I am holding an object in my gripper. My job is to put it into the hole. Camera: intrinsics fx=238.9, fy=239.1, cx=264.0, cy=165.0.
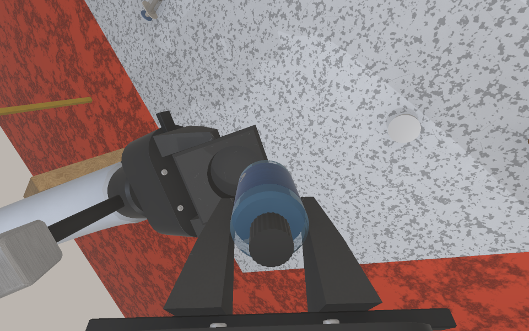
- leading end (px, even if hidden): (265, 185)
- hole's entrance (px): (236, 174)
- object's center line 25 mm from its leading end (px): (267, 203)
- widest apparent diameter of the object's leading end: 48 px
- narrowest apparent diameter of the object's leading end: 44 px
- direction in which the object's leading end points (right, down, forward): [-0.03, -0.29, 0.96]

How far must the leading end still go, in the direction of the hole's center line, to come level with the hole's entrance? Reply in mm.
Hard to tell when looking along the axis: probably 23 to 41 mm. A side view would settle it.
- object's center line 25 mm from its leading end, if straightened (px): (267, 198)
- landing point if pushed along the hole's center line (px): (264, 173)

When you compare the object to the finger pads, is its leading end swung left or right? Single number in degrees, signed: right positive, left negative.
0

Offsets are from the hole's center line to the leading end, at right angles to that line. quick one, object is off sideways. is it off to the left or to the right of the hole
to the right

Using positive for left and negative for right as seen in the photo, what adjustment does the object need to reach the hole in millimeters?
+20.5 mm

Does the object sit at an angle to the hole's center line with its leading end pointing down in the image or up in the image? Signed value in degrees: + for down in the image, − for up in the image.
-6

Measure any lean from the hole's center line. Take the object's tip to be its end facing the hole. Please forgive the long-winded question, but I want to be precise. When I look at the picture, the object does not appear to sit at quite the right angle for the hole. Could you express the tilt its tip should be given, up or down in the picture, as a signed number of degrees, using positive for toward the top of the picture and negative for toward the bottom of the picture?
-6°
